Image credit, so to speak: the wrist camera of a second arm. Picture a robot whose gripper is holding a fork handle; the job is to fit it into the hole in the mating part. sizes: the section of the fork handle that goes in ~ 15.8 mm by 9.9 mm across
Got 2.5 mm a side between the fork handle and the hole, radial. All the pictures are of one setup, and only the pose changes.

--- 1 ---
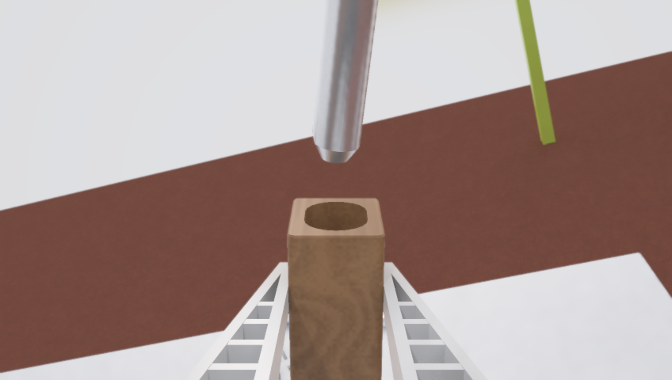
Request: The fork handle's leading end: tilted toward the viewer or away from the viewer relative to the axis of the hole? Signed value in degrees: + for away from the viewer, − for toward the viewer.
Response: 8.5
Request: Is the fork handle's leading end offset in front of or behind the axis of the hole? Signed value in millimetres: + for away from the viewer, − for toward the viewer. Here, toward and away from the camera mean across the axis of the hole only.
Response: -7.5
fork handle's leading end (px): (333, 154)
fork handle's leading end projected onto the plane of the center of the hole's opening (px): (333, 226)
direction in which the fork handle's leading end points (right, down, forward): [-0.10, 0.90, 0.43]
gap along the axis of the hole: 16.8 mm

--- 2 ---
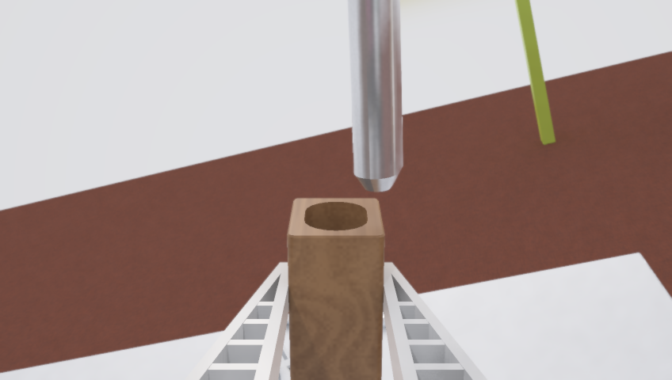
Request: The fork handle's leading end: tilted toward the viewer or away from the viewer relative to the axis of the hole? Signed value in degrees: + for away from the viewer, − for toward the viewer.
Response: 1.0
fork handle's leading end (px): (379, 185)
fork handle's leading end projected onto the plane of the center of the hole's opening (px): (378, 215)
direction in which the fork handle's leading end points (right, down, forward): [0.05, 0.95, 0.31]
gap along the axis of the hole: 7.5 mm

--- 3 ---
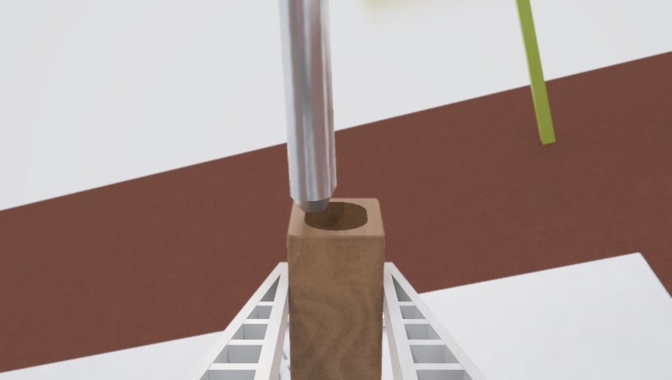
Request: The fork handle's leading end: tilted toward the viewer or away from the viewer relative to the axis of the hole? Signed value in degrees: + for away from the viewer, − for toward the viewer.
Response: 1.9
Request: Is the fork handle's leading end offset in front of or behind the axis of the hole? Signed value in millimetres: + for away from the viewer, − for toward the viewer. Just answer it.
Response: 2.2
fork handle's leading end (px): (314, 205)
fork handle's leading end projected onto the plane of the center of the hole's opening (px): (314, 212)
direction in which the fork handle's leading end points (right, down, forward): [0.04, 0.94, 0.33]
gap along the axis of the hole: 1.7 mm

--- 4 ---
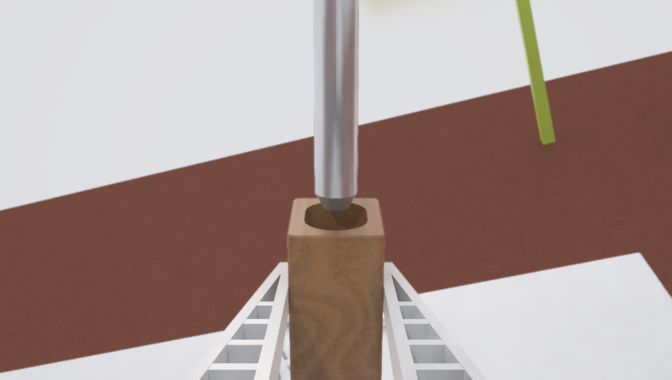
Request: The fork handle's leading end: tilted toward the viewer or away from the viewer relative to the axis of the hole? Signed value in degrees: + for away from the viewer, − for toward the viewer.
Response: 0.0
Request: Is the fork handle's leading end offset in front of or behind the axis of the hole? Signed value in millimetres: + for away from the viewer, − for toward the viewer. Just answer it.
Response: 0.0
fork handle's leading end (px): (336, 204)
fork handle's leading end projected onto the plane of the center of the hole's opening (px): (336, 215)
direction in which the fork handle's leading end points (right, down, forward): [0.00, 0.96, 0.29]
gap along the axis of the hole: 2.8 mm

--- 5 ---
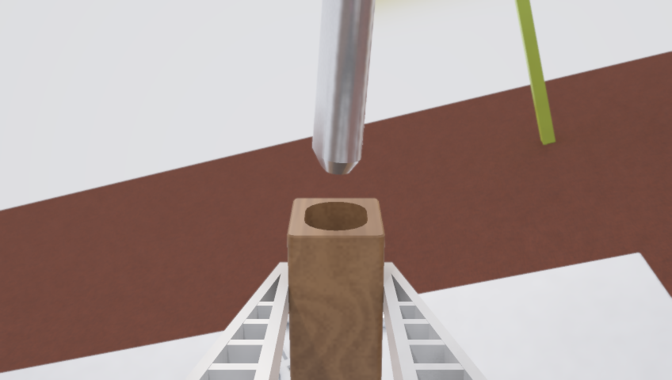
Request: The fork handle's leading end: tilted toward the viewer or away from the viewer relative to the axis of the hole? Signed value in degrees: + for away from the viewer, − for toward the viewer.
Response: 3.8
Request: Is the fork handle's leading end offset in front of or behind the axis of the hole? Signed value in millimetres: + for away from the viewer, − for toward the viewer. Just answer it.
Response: 8.0
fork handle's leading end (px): (335, 167)
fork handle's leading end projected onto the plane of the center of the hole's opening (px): (335, 204)
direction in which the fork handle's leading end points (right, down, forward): [-0.08, 0.93, 0.36]
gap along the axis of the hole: 9.4 mm

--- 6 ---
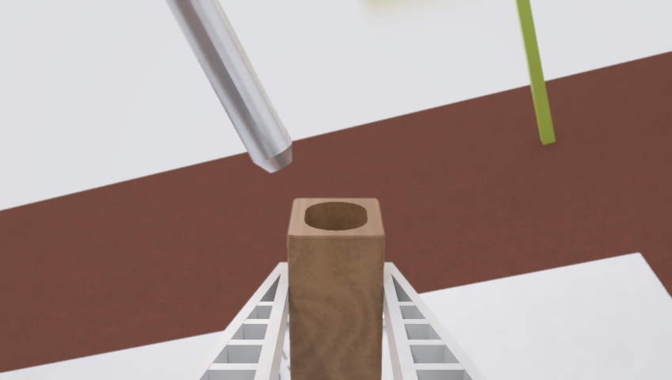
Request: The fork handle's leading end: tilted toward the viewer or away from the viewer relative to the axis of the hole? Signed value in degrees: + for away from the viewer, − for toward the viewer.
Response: 1.2
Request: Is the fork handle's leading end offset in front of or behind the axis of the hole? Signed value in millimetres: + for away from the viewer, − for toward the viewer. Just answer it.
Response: -0.3
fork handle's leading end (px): (280, 163)
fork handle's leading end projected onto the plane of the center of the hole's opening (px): (281, 216)
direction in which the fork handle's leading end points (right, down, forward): [0.44, 0.85, 0.30]
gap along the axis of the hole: 12.8 mm
